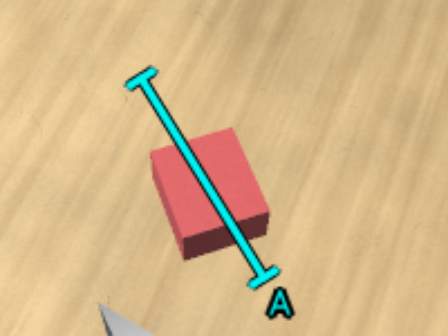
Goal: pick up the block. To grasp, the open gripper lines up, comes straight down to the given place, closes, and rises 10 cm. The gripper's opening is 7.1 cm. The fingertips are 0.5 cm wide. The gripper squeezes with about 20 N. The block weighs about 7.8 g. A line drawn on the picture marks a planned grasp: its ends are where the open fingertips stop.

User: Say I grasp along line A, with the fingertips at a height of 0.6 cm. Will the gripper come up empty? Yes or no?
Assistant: No
